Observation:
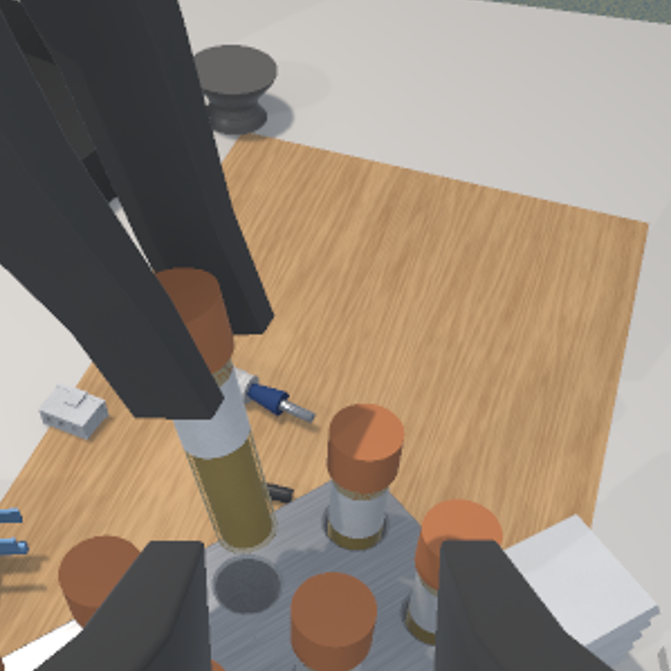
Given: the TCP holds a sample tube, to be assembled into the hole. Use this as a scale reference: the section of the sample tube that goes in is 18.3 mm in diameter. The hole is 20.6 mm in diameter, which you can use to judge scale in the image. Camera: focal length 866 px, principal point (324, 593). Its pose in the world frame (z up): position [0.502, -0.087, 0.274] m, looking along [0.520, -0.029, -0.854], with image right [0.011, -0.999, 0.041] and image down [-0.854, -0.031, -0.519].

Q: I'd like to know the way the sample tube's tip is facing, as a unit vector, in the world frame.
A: [-0.08, -0.18, -0.98]

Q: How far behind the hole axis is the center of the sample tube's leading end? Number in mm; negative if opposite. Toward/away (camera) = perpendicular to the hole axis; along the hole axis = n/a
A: +3.2

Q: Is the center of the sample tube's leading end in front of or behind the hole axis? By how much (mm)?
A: 3.2 mm behind

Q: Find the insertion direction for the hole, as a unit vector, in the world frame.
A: [0.00, 0.00, -1.00]

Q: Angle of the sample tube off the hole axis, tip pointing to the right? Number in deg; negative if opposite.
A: +10

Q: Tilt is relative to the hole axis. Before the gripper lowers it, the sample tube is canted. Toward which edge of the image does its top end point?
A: Left

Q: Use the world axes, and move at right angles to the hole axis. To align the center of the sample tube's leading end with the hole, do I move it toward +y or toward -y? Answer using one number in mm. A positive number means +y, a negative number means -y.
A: +0.6

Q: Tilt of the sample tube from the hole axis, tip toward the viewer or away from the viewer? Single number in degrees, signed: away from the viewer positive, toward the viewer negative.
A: -6

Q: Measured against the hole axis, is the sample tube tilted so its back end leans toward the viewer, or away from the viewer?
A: Away
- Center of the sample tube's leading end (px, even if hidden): (247, 531)
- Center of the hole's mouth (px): (247, 583)
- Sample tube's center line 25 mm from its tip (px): (228, 472)
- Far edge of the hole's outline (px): (246, 557)
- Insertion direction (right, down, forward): [-0.04, 0.52, 0.85]
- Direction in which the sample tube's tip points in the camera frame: [0.14, 0.58, 0.80]
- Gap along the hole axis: 24.1 mm
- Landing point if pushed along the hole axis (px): (250, 575)
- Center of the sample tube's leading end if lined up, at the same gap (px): (245, 540)
